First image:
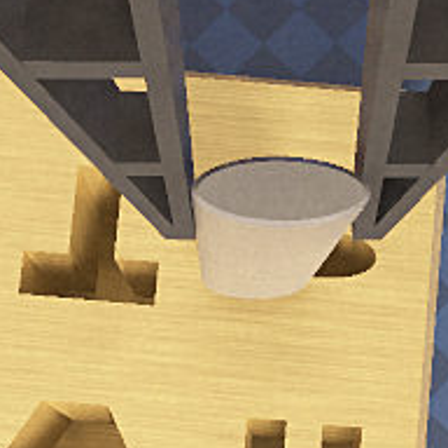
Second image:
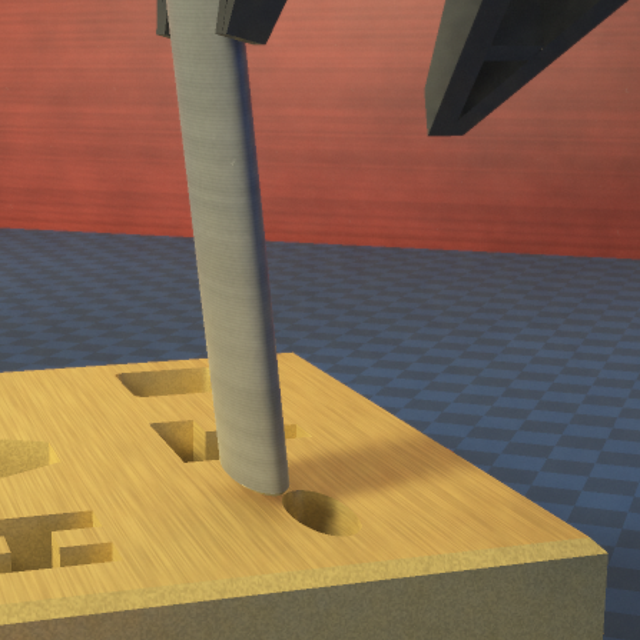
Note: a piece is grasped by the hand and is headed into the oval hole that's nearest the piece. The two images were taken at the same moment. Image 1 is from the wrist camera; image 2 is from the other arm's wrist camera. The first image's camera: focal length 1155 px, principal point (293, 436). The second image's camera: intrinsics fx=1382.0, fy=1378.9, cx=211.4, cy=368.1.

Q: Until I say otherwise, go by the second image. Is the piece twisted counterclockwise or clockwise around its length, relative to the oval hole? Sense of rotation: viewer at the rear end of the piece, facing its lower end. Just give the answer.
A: Counterclockwise

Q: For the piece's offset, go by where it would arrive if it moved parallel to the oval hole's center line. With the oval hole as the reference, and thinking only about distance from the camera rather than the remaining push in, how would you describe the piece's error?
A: Further from the camera than the target

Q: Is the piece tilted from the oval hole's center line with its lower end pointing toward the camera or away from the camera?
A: Away

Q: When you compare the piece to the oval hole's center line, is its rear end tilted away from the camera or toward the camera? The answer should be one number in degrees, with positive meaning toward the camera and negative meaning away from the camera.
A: 6

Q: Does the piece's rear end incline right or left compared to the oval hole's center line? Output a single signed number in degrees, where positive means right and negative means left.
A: -6

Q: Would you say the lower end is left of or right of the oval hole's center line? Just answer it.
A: Left

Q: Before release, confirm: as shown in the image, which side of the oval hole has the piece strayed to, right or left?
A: Left

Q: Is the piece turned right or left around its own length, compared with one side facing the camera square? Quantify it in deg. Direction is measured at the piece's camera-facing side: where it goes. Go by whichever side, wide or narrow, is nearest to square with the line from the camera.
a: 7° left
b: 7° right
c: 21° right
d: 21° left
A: c
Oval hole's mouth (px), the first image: (319, 253)
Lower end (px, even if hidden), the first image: (255, 278)
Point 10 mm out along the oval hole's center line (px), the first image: (321, 238)
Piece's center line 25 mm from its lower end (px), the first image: (260, 260)
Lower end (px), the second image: (254, 474)
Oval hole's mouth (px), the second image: (320, 512)
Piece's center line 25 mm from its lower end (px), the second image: (237, 315)
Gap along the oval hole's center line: 2.8 mm
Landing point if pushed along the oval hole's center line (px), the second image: (254, 492)
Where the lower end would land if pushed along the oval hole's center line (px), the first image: (255, 282)
